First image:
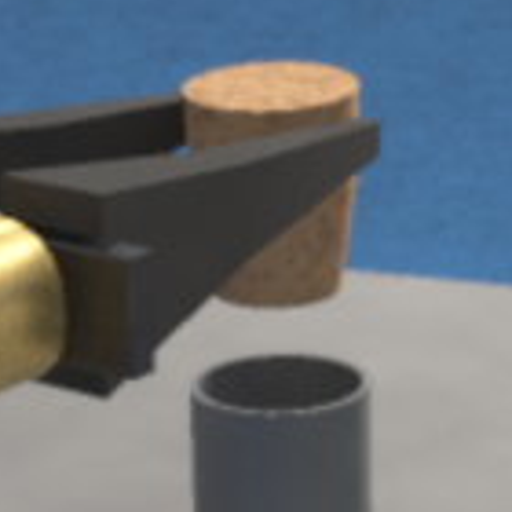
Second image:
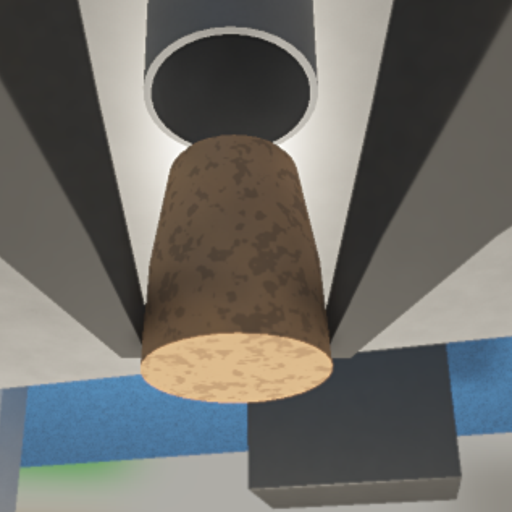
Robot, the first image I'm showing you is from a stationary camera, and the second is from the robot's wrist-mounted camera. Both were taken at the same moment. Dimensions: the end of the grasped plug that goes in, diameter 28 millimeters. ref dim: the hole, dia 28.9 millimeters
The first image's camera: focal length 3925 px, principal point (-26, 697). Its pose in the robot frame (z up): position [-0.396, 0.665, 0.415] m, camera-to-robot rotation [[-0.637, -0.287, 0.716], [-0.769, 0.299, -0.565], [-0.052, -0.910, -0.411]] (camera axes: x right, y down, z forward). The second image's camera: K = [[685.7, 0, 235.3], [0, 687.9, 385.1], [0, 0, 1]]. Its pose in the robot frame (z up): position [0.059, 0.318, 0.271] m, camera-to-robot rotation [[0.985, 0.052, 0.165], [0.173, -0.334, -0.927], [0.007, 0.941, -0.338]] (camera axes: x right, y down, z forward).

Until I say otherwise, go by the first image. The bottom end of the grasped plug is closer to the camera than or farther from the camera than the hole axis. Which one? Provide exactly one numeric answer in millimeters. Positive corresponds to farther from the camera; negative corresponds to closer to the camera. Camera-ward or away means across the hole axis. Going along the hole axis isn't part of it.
0

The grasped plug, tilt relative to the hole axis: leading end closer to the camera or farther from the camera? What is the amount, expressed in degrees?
0°

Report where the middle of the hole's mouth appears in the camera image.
(280, 382)

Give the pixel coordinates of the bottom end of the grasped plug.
(276, 288)

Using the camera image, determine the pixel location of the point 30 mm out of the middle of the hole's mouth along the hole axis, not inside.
(276, 217)

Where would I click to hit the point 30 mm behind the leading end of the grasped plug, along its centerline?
(271, 119)

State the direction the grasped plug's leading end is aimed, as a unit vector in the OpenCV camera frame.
[0.06, 0.91, 0.41]

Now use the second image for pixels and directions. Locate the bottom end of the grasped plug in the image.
(233, 178)

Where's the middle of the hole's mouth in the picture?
(230, 99)

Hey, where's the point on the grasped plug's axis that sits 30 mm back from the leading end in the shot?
(235, 338)

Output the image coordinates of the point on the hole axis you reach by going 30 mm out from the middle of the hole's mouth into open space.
(231, 243)

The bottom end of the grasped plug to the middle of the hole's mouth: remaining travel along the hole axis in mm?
17 mm

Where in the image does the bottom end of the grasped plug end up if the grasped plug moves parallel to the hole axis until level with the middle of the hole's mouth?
(232, 99)

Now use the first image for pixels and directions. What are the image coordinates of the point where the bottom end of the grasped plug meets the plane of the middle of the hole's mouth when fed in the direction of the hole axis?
(278, 382)
